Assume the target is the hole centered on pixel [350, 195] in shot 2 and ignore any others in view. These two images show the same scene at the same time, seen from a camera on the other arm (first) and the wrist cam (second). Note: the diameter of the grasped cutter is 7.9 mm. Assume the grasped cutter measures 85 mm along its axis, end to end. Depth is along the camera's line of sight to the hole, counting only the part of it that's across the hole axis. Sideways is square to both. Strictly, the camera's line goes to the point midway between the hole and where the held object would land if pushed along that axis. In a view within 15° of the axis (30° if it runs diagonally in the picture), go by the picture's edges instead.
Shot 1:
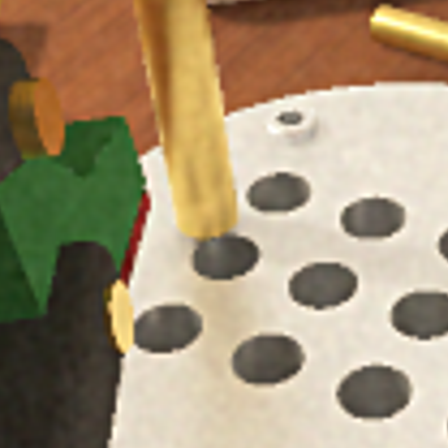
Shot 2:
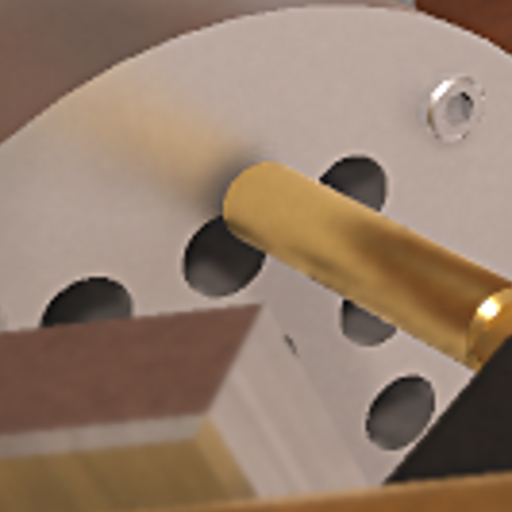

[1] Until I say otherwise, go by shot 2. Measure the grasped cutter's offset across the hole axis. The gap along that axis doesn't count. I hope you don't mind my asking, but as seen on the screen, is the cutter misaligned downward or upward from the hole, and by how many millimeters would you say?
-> Downward, 4 mm
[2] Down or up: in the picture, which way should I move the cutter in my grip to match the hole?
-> up
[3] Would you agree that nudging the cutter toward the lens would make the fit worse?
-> Yes
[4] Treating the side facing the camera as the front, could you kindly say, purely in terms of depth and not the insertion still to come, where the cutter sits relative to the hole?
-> In front of it
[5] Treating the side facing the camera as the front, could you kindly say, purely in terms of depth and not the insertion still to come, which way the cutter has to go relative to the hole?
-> Toward the back
